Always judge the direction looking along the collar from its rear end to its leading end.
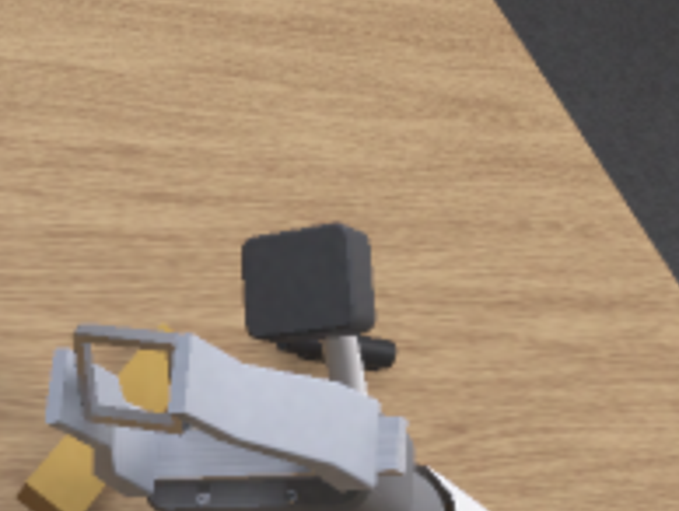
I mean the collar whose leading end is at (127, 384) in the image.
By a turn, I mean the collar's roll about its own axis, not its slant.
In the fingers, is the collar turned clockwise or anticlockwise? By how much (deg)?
Anticlockwise, 17.3°
